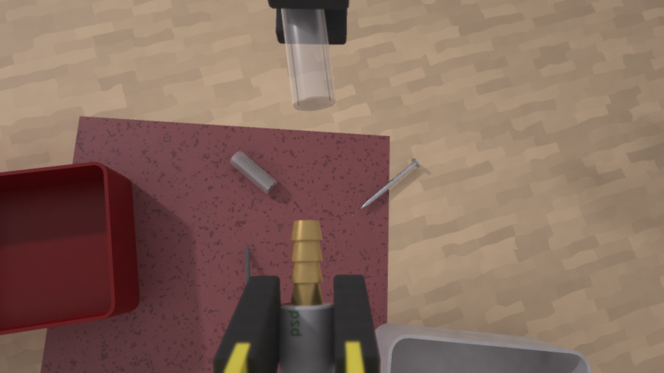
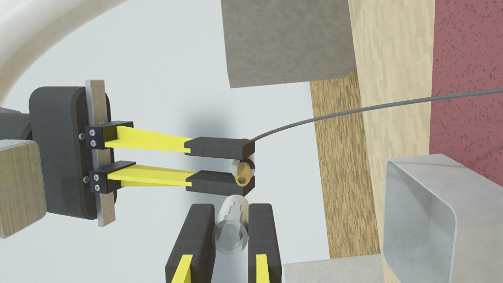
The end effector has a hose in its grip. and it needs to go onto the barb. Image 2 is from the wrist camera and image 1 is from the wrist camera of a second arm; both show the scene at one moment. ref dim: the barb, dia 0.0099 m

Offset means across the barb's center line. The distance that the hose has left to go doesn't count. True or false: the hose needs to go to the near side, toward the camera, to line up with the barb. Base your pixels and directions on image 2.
True

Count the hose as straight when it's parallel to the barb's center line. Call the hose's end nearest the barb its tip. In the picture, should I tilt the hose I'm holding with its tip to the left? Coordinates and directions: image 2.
Yes

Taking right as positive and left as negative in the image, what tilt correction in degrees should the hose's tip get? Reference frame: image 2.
-2°

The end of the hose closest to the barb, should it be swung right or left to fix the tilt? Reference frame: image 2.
It should be swung left.

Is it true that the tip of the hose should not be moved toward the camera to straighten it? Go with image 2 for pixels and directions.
No

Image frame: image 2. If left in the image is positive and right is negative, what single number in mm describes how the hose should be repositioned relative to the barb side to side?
-2.0 mm

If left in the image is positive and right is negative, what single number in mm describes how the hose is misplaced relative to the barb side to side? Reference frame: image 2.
+2.0 mm

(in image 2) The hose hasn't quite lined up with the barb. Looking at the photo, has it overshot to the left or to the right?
It has overshot to the left.
